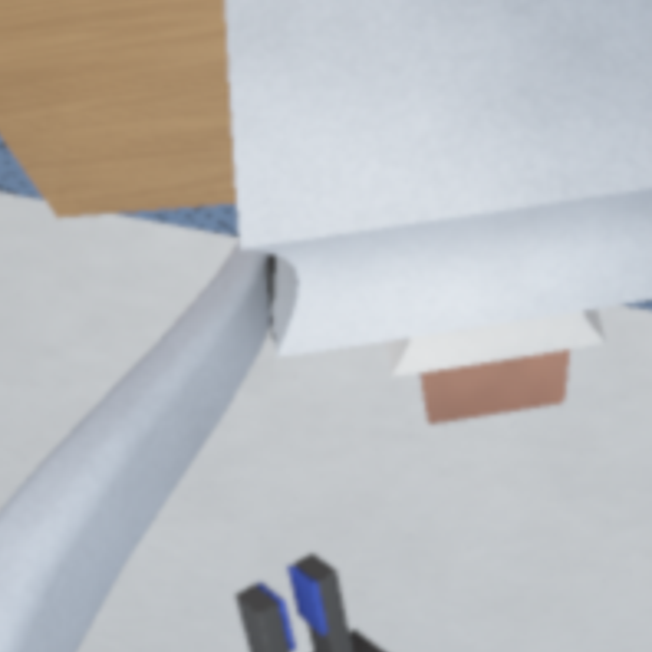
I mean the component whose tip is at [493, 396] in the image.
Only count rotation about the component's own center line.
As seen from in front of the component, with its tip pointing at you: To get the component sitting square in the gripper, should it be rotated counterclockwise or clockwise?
Counterclockwise
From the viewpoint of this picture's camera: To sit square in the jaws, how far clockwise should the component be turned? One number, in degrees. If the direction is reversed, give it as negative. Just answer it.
10
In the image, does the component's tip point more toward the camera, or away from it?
Away
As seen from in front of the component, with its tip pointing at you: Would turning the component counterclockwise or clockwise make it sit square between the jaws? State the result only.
Counterclockwise
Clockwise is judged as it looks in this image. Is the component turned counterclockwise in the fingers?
Yes
